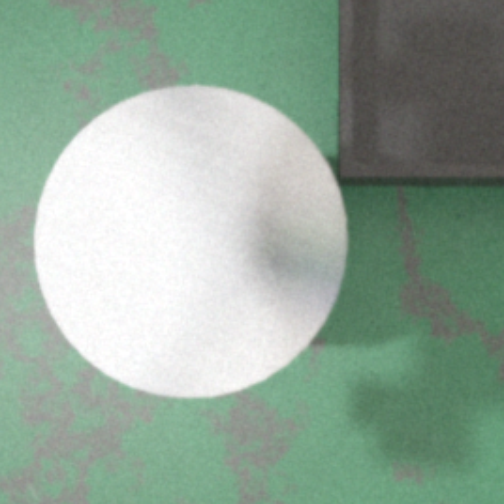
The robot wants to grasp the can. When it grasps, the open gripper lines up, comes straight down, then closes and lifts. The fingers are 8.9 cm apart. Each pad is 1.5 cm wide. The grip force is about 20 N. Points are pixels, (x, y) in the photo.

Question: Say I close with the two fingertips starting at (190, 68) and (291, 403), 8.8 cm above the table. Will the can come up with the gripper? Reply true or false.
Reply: true
